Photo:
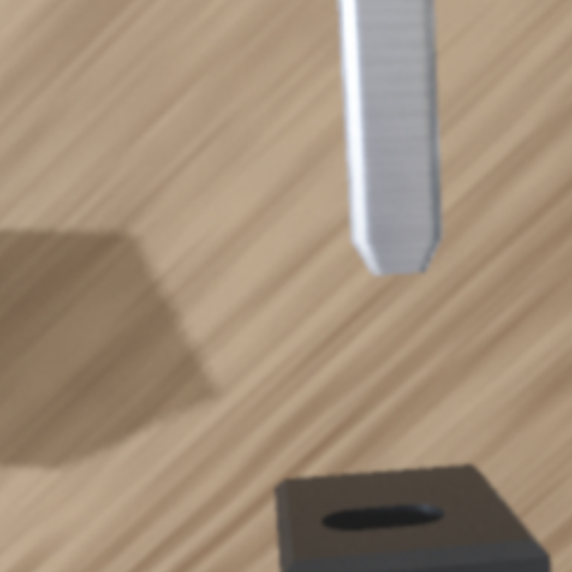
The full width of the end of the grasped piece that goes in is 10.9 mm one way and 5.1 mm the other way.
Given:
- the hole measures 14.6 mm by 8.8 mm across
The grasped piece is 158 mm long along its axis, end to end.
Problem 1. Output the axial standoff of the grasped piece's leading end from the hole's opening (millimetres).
27.7 mm
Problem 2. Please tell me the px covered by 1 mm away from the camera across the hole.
2.5
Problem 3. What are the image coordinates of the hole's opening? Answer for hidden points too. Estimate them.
(383, 517)
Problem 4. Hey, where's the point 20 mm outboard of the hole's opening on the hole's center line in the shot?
(374, 348)
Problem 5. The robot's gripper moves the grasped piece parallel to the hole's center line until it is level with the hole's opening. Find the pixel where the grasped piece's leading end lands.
(409, 496)
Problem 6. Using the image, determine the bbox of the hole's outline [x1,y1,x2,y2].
[321, 504, 444, 531]
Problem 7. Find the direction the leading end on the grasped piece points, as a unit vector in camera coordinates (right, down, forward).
[0.04, 0.97, 0.26]
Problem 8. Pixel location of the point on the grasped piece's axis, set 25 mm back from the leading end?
(388, 47)
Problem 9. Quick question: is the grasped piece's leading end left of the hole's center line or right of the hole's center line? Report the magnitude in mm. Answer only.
Right, 3.3 mm
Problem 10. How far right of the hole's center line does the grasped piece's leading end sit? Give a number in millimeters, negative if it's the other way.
3.3
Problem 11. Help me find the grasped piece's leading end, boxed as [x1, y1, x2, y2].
[371, 271, 426, 274]
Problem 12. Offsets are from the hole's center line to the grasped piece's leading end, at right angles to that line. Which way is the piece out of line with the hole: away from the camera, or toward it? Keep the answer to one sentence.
It is out of line away from the camera.
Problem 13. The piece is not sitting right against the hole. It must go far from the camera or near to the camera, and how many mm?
Near to the camera, by 7.9 mm.
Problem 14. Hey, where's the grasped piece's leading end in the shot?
(399, 272)
